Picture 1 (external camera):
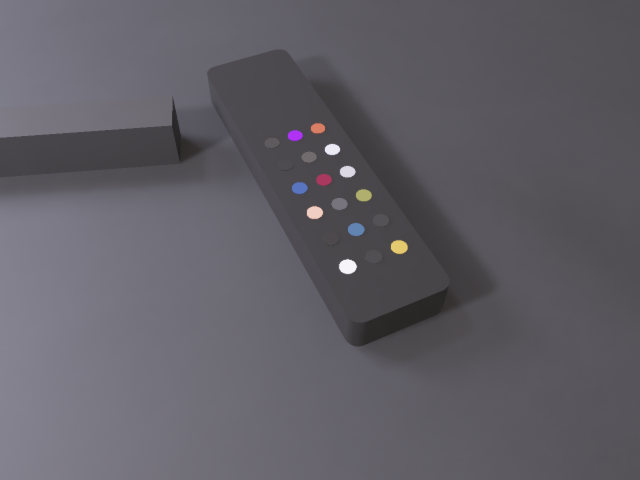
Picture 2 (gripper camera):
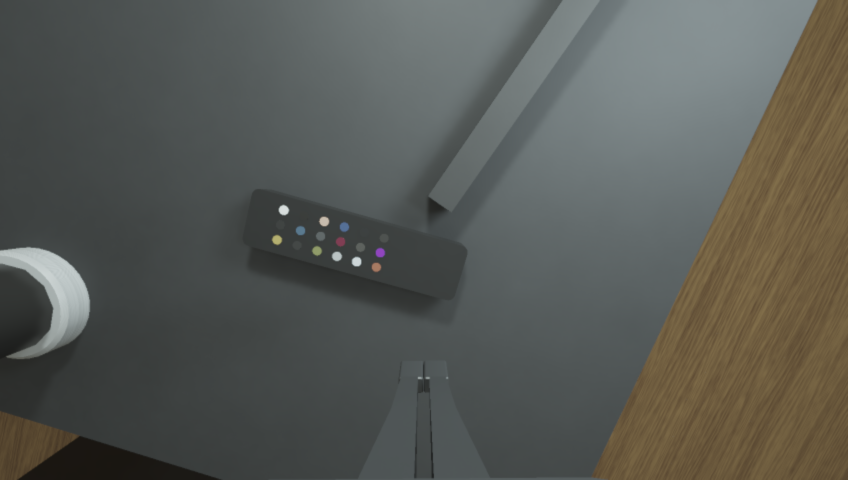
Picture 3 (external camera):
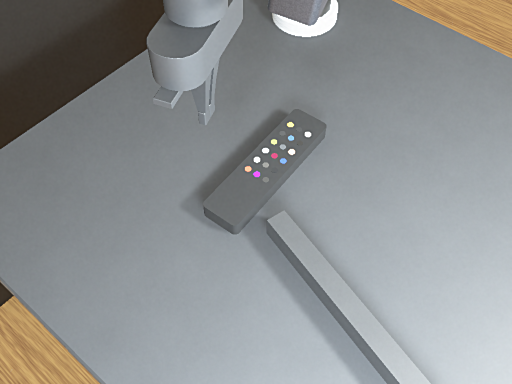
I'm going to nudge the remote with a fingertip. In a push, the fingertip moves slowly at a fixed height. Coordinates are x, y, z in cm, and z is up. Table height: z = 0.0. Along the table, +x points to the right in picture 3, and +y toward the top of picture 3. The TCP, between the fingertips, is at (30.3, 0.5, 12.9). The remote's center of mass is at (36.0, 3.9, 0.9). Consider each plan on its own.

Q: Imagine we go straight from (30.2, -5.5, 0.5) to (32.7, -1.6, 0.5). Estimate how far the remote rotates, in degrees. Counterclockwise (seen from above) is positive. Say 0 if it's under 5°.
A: 0

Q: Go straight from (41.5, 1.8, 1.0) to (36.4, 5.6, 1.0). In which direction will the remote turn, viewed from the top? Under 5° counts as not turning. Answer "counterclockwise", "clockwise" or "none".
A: counterclockwise

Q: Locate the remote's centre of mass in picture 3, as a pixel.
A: (267, 167)

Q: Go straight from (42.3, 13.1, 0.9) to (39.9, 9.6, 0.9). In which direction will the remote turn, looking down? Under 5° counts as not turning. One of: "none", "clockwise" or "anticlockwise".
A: none

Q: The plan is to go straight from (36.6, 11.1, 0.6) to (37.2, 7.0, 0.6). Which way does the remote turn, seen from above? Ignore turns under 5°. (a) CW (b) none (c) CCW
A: a
